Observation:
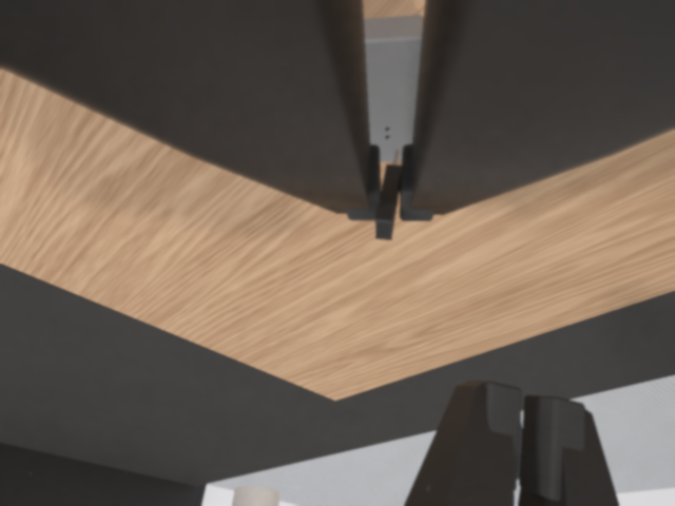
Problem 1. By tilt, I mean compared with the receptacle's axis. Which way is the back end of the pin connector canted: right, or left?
It's canted left.
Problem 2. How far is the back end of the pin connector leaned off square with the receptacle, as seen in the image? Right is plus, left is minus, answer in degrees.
-7.7°
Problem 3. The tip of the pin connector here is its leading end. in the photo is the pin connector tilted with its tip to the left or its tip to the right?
right
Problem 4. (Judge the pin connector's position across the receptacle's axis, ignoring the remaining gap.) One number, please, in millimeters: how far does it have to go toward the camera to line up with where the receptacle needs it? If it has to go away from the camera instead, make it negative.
-0.9 mm
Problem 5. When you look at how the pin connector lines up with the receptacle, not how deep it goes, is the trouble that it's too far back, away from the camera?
No
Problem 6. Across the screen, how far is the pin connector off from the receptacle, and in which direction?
2.2 mm to the right
